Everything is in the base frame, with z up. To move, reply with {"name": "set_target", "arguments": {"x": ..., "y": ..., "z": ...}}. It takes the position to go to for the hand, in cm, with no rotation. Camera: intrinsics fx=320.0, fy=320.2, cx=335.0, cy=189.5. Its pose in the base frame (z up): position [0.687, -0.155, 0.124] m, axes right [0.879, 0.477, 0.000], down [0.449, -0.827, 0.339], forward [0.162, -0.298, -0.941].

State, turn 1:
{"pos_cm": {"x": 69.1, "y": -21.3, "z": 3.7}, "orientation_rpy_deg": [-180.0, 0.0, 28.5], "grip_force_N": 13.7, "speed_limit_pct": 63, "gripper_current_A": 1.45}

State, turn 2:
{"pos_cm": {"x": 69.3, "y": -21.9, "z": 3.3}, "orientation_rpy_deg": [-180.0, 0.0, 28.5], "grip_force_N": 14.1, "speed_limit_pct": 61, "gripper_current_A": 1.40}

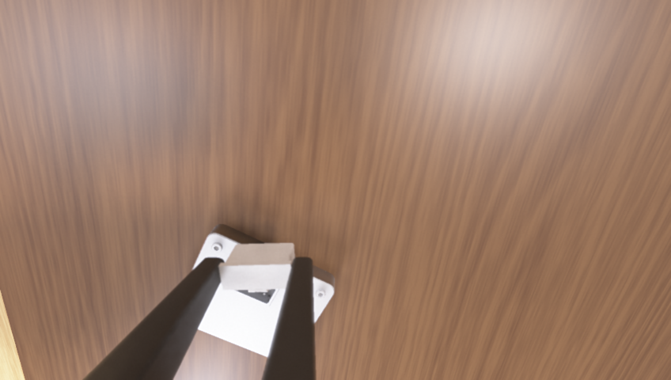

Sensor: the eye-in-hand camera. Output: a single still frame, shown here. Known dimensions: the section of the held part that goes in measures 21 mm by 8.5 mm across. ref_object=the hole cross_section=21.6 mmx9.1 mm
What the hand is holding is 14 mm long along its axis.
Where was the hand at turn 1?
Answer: {"x": 69.1, "y": -21.3, "z": 3.7}
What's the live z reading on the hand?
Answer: 3.3
